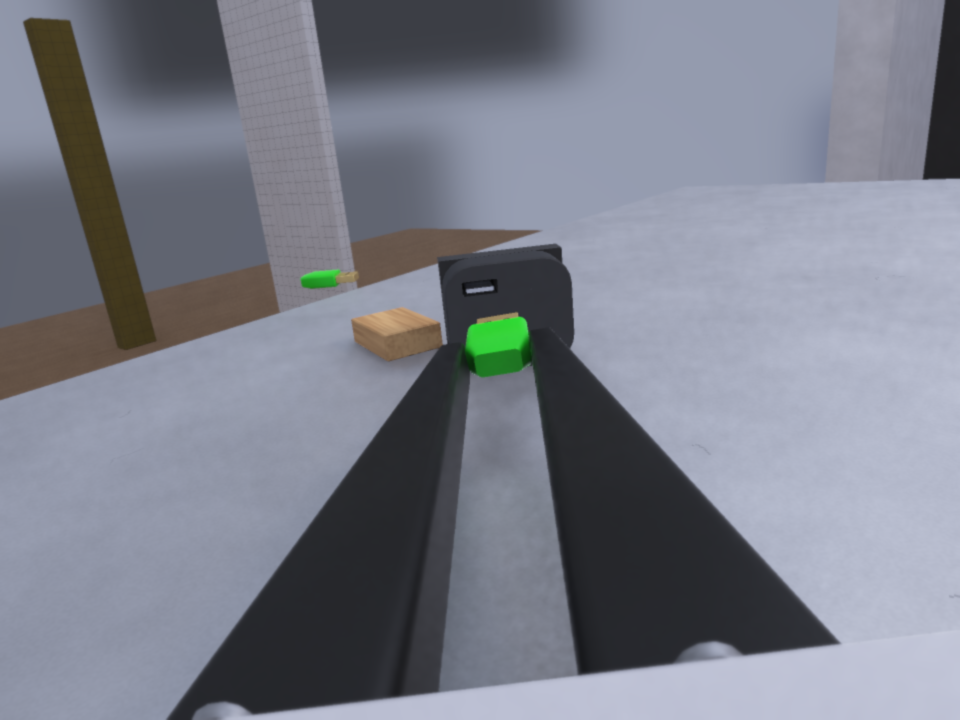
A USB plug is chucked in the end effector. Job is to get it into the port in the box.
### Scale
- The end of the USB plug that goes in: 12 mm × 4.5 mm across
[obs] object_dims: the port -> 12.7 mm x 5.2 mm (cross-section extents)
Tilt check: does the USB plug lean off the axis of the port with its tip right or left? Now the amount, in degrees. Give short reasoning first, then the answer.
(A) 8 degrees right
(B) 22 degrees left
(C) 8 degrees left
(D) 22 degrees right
Tip at [498, 322]
30 mm back along its center line: [498, 356]
If it were straight, that would be at [516, 354]
The difference has a component of 17.4 px left
At about 3.99 px/mm, that's 17.4 / 3.99 = 4.4 mm
Its rear end leans asin(4.4 / 30) = 8° that way, so its tip points right
Answer: A

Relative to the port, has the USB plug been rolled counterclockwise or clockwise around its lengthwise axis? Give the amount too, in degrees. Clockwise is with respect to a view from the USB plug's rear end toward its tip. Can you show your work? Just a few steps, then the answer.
Across its tip, its midline runs from [478, 326] to [518, 319]
Matched to the port, that would run from [478, 324] to [519, 321]
So it's rolled about 5° counterclockwise
Answer: 5 degrees counterclockwise

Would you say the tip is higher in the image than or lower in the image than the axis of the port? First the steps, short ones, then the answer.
Tip at [498, 322], port at [480, 287]
Gap along the axis ≈ 43.3 mm
Pushed straight in, it lands at [480, 290]
Its miss has a component of 2.9 px down in the image
Scale that way ≈ 2.78 px/mm
Offset = 2.9 / 2.78 = 1.0 mm
Answer: lower

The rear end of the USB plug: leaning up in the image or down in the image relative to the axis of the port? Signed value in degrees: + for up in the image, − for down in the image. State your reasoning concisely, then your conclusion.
Tip at [498, 322]
30 mm back along its center line: [498, 356]
If it were straight, that would be at [516, 354]
The difference has a component of 2.1 px down in the image
At about 3.83 px/mm, that's 2.1 / 3.83 = 0.5 mm
Its rear end leans asin(0.5 / 30) = 1° that way, so its tip points up in the image
Answer: -1

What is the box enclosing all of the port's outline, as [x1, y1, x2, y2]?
[461, 278, 498, 297]

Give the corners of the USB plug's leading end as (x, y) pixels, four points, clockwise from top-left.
[476, 318], [517, 312], [520, 326], [479, 333]

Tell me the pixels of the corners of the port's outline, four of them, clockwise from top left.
[461, 282], [497, 278], [498, 292], [463, 297]

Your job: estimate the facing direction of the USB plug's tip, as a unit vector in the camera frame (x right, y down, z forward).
[0.03, -0.34, 0.94]

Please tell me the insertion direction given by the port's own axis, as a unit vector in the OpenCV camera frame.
[-0.12, -0.32, 0.94]

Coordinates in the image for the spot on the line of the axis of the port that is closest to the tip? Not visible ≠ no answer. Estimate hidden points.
[497, 319]
